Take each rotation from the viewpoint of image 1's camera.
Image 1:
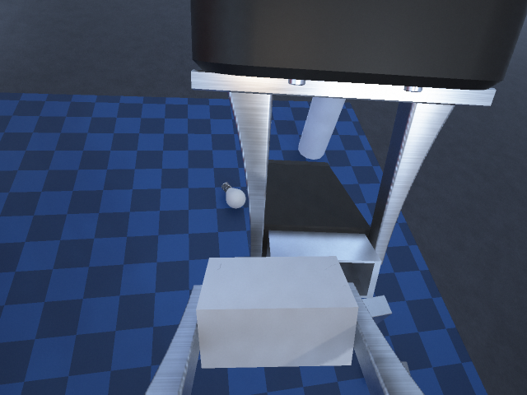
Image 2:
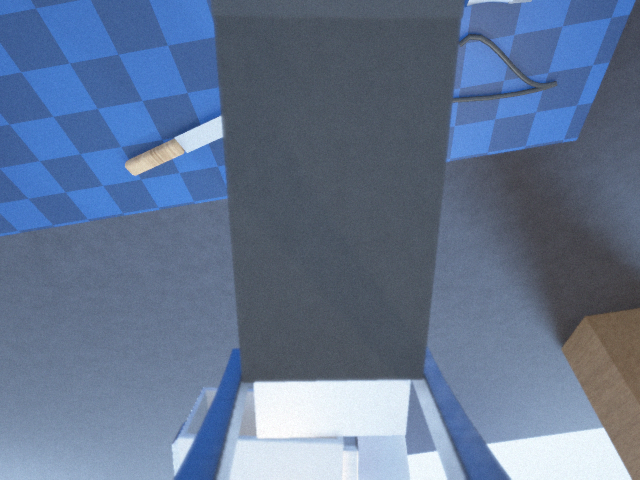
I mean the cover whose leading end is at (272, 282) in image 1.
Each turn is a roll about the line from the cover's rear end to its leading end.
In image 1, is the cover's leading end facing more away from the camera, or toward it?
away
